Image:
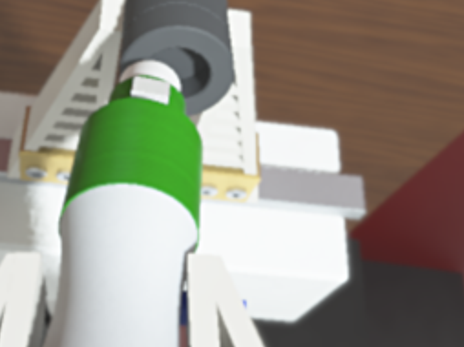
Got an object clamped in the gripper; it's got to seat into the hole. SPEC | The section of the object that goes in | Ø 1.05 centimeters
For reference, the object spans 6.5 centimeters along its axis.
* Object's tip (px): (150, 84)
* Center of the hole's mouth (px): (177, 75)
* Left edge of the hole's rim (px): (144, 75)
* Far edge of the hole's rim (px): (177, 100)
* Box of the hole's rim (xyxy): [144, 48, 210, 100]
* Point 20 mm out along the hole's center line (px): (179, 152)
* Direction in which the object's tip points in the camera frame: [0.06, -0.63, 0.77]
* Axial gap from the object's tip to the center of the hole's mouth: 3.9 mm
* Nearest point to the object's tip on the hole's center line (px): (177, 89)
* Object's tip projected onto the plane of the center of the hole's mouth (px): (150, 70)
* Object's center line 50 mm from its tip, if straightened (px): (145, 336)
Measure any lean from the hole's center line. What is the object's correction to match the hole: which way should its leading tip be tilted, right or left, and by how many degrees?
Left, 4 degrees
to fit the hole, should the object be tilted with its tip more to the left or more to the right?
left
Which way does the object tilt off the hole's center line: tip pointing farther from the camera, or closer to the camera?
Farther
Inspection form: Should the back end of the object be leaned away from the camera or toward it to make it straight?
The back end should be leaned 3° away from the camera.
